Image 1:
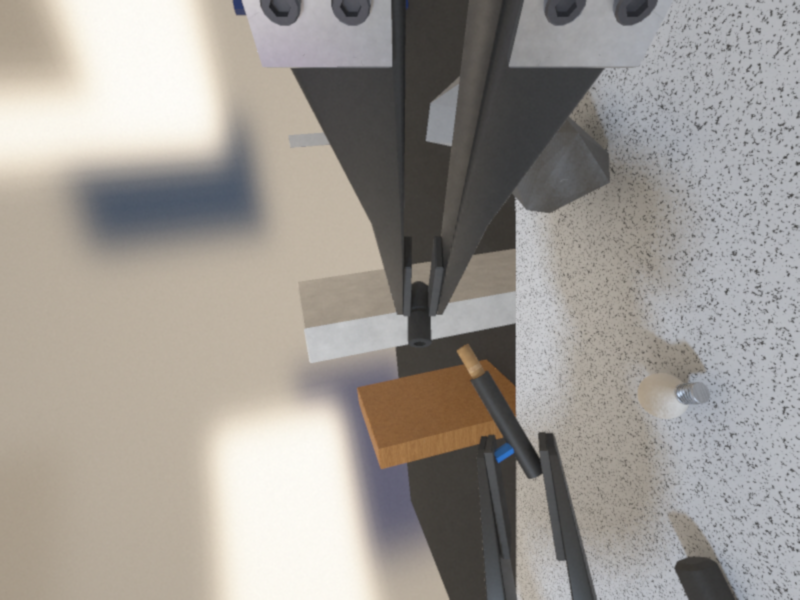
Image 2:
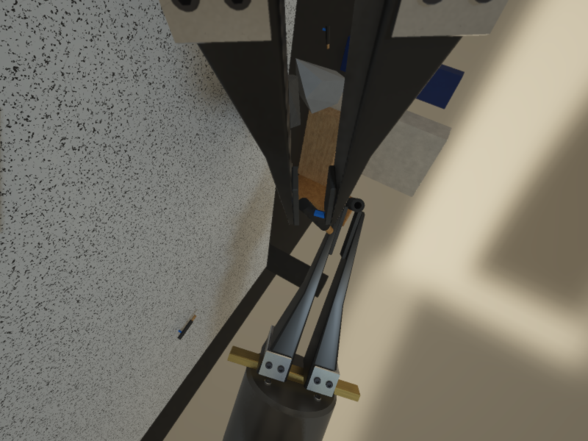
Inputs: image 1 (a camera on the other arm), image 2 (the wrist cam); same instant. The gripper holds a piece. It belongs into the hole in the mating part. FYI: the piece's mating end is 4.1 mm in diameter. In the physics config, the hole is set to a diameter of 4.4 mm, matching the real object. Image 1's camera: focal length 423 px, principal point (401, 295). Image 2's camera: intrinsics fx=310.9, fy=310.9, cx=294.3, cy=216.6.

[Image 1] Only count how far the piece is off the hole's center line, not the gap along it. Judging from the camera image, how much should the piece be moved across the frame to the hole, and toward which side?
14 mm toward the left
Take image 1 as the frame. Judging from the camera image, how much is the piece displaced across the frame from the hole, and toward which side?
14 mm toward the right
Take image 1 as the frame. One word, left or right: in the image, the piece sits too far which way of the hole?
right
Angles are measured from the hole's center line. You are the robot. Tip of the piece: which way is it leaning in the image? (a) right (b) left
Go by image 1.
b
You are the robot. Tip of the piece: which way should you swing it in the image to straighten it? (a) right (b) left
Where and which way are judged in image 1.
a
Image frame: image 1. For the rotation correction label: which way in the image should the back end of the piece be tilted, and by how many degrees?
Left, 28°
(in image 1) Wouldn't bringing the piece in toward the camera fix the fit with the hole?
No
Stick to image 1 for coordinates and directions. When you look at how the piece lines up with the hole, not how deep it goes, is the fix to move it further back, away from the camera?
Yes
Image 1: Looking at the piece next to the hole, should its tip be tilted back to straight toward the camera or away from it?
Its tip should be tilted back away from the camera.
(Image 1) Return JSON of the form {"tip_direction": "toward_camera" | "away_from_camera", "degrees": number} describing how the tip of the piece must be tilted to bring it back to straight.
{"tip_direction": "away_from_camera", "degrees": 21}
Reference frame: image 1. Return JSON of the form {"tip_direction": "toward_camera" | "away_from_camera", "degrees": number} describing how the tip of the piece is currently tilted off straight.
{"tip_direction": "toward_camera", "degrees": 21}
